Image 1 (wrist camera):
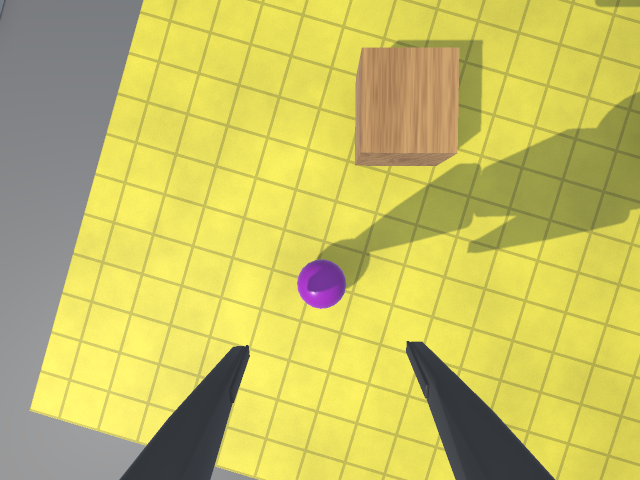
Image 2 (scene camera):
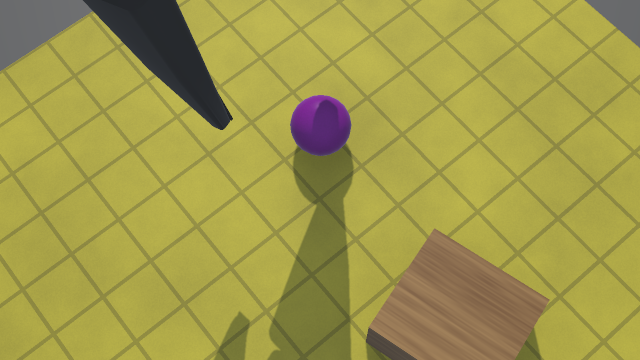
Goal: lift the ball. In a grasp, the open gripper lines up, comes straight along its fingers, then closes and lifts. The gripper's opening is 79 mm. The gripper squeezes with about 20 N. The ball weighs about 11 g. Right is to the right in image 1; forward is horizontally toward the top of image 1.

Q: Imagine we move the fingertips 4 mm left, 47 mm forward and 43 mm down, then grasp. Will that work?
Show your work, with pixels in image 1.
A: Open fingertips: [258, 252] and [382, 248]
Their height above the table: 30 mm
Way in: clear.
Between the pads: nothing. They close 7 mm to the side of it.
Answer: No.

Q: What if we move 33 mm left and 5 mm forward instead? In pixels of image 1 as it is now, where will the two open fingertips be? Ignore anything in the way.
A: [185, 340] and [341, 336]

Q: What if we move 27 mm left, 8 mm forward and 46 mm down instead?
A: [225, 312] and [346, 308]

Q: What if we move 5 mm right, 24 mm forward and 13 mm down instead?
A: [264, 298] and [409, 294]
